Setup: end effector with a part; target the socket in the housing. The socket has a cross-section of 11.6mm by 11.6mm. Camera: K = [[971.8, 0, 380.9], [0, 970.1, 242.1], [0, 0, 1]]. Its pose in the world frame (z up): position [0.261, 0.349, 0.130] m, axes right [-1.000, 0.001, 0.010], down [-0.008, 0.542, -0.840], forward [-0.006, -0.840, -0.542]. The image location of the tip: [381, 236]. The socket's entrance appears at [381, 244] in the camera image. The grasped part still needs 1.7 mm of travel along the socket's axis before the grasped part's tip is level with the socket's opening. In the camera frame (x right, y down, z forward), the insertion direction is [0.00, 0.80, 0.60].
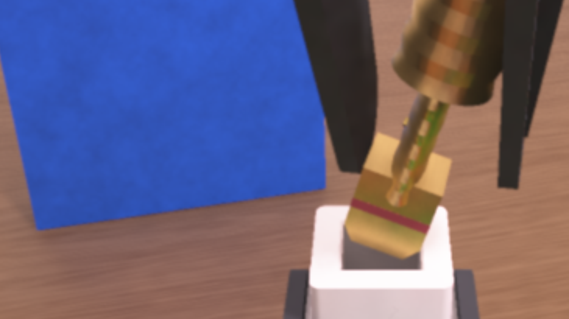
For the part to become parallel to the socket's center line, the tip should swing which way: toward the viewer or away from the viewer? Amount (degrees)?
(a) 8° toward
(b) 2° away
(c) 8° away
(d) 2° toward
b

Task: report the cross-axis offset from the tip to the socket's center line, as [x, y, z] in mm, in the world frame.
[0.0, -0.1, 0.0]

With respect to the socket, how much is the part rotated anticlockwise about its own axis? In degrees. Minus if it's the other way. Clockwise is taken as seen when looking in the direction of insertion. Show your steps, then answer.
Across its tip, its midline runs from [356, 226] to [406, 245]
Matched to the socket, that would run from [355, 229] to [406, 242]
So it's rolled about 10° clockwise
Answer: -10

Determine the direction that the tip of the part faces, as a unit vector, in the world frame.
[0.29, -0.02, -0.96]

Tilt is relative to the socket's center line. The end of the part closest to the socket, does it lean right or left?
It leans left.

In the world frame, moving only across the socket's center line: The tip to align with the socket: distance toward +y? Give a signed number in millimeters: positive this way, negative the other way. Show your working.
Move to the right ≈ 0.0 mm, along [-1.00, 0.00, 0.01]
Move away from the viewer ≈ 0.1 mm, along [0.00, -1.00, 0.07]
y: 0.0 × 0.0 + 0.1 × -1.0 = -0.1 mm
Answer: -0.1

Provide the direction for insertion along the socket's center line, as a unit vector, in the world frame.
[-0.01, -0.07, -1.00]
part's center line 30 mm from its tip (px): [451, 54]
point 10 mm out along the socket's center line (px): [381, 188]
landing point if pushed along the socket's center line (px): [381, 245]
